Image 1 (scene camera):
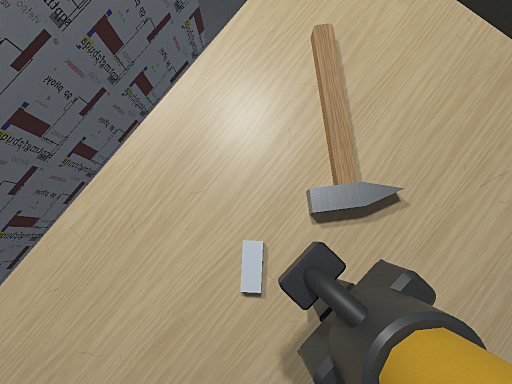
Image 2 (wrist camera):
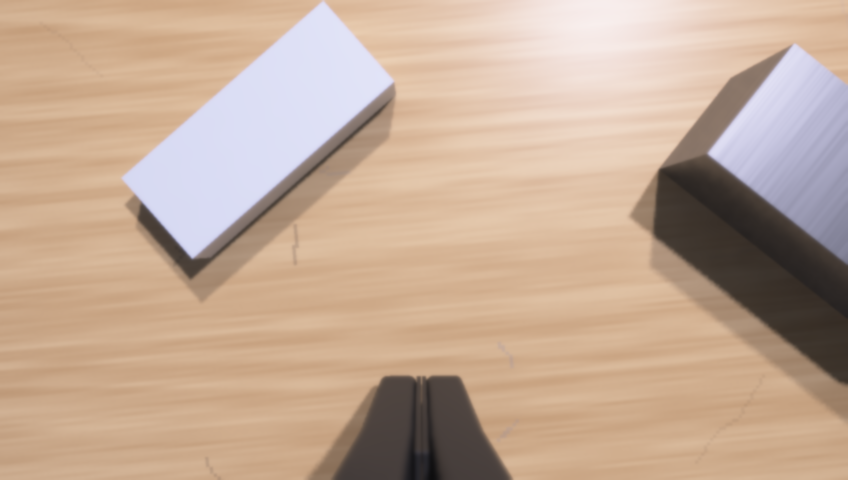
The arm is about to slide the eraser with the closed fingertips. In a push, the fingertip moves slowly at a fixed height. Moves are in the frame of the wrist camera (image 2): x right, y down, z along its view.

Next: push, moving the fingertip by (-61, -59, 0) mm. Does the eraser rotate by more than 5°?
Yes

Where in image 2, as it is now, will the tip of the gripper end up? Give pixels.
(127, 141)
